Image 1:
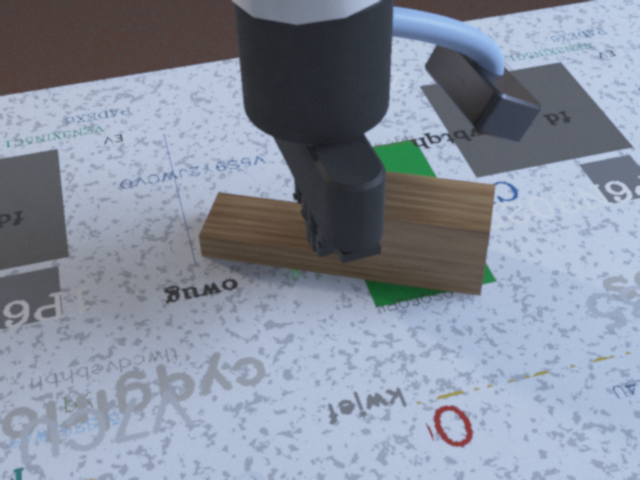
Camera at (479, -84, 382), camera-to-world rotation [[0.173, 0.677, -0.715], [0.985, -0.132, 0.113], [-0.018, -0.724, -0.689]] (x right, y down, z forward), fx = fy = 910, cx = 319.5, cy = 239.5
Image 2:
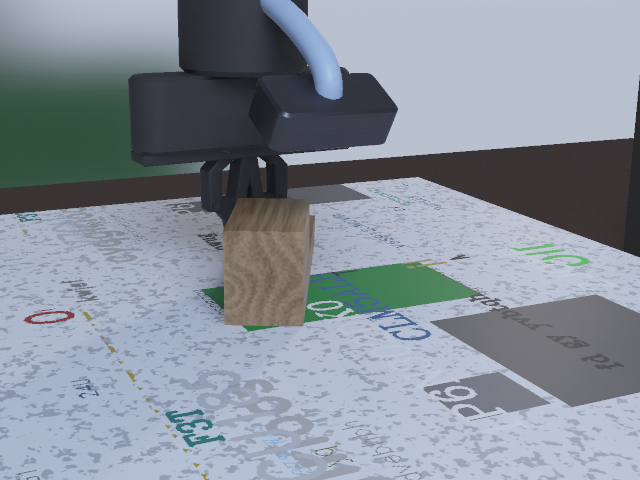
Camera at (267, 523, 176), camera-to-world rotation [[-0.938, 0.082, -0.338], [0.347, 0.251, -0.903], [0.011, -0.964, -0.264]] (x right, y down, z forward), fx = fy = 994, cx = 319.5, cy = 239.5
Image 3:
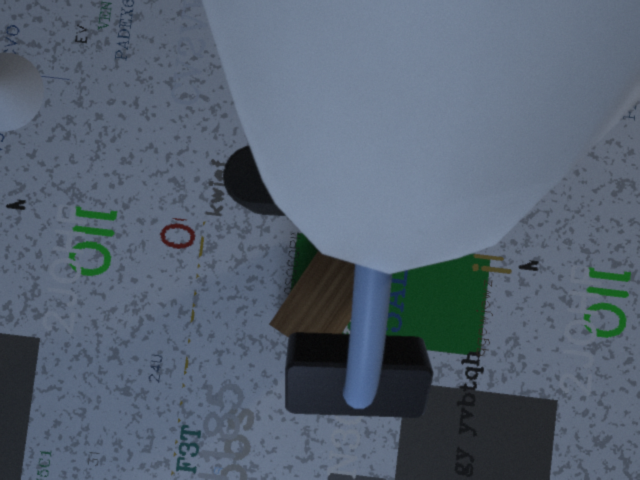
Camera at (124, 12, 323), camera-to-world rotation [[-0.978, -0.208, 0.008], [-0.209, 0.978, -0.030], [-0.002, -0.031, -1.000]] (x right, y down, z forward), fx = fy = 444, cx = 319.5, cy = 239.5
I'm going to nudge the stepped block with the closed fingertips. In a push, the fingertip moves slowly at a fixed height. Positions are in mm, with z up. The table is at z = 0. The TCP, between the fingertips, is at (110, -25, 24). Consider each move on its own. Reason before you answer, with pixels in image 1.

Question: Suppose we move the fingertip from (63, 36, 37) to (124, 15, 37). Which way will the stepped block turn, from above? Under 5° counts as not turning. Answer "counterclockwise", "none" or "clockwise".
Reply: Center of mass: (379, 232)
Path: (406, 160) to (396, 233)
Looking along the push, its line passes 11 mm left of the center of mass.
Pushing on the left turns it clockwise.
Answer: clockwise

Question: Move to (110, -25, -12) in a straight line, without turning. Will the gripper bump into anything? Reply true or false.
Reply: Path of the gripper's tip: (320, 242) to (321, 285)
Height above the table: 24 mm to -12 mm
After 7 mm, a finger hits the stepped block at (332, 254).
Answer: true

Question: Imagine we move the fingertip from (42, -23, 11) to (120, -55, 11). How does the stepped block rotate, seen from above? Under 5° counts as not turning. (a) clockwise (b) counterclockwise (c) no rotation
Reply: Center of mass: (379, 232)
Path: (304, 184) to (271, 278)
Looking along the push, its line passes 55 mm right of the center of mass.
Pushing on the right turns it counterclockwise.
Answer: b

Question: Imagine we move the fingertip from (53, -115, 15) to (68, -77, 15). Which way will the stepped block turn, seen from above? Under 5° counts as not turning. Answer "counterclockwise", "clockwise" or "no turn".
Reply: Center of mass: (379, 232)
Path: (159, 209) to (223, 218)
The line of the push goes through the center of mass.
That leaves almost no lever to turn it.
Answer: no turn

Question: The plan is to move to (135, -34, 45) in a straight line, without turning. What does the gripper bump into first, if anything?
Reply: Path of the gripper's tip: (320, 242) to (312, 248)
Height above the table: 24 mm to 45 mm
Nothing is in the way.
Answer: Nothing
